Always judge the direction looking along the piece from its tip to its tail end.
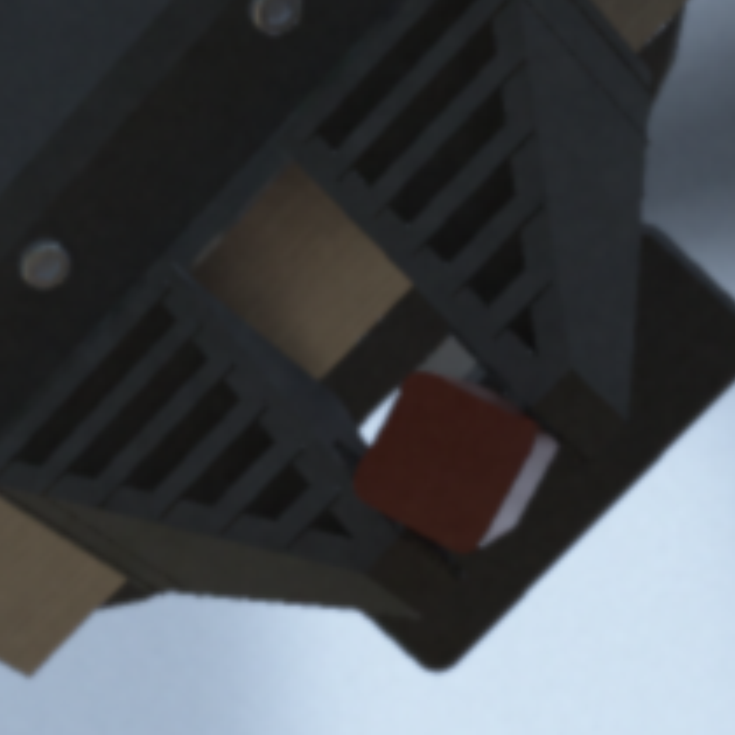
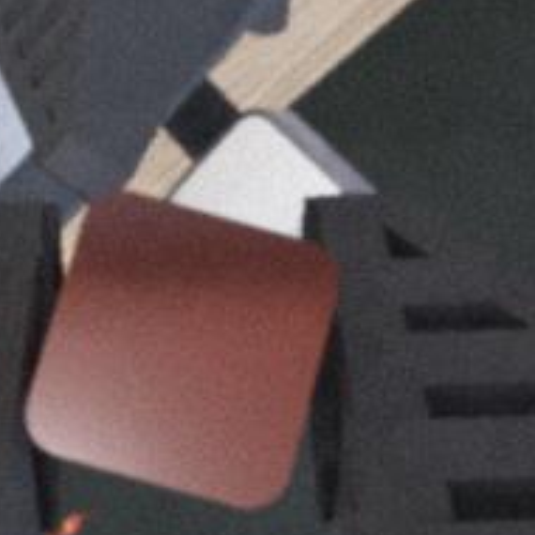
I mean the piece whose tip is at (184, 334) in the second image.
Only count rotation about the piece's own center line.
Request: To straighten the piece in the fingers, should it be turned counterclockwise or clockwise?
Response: Clockwise
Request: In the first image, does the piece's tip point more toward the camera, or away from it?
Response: Toward
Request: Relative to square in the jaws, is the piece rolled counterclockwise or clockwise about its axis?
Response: Counterclockwise
